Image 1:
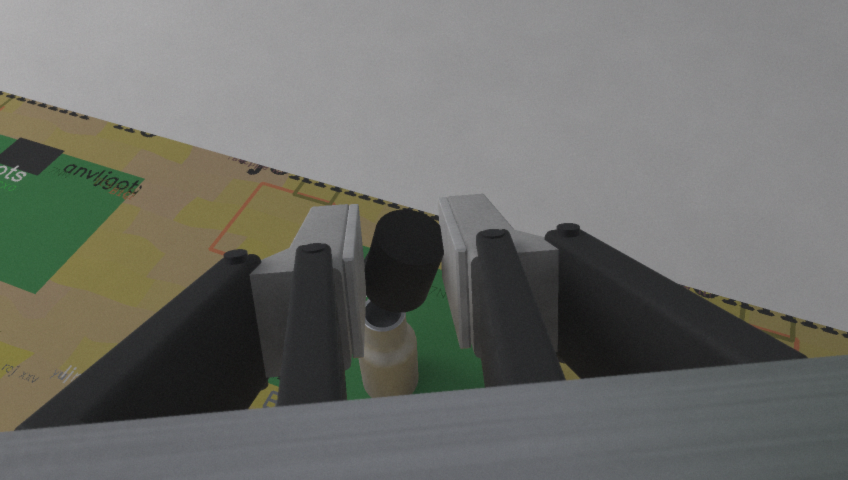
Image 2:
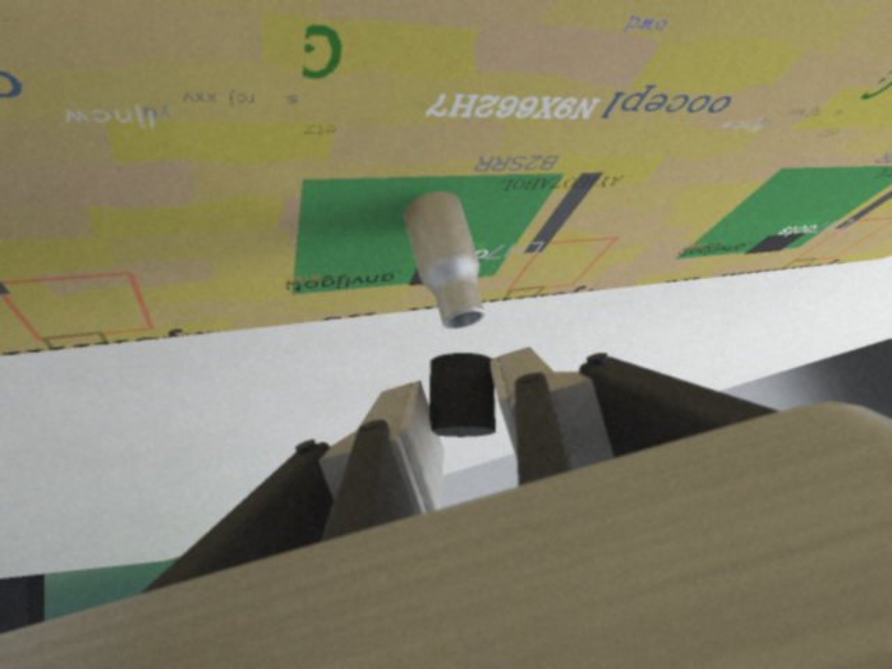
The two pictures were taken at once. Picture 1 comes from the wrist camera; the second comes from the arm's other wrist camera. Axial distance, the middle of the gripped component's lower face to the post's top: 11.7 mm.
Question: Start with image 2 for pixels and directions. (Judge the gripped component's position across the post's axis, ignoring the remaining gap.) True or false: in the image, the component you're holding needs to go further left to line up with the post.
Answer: False

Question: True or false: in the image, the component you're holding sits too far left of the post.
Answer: True

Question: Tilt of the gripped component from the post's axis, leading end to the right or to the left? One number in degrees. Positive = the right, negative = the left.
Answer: 14

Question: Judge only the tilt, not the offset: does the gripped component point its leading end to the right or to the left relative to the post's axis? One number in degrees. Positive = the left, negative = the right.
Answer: -14

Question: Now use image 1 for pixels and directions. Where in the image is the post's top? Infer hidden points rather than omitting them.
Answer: [383, 311]

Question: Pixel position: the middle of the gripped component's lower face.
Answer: [395, 285]

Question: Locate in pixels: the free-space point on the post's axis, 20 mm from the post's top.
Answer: [378, 268]

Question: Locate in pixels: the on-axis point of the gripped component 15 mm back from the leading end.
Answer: [406, 249]

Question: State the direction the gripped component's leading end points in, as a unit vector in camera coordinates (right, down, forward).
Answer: [-0.23, 0.65, 0.72]

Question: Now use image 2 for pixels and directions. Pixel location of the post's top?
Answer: [464, 319]

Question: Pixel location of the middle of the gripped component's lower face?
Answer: [461, 361]

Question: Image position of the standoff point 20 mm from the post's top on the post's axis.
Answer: [483, 384]

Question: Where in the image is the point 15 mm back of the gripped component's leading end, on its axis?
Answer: [462, 413]

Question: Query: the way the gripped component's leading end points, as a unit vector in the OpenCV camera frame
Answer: [-0.01, -0.95, 0.32]

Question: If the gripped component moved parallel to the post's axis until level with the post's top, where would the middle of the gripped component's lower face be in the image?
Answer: [451, 324]

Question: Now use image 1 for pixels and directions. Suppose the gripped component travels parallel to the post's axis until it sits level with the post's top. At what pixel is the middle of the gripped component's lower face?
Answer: [397, 309]

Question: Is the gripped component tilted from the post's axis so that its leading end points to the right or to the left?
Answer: Left

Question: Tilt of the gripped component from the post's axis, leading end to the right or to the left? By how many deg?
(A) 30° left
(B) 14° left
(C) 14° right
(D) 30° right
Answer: B
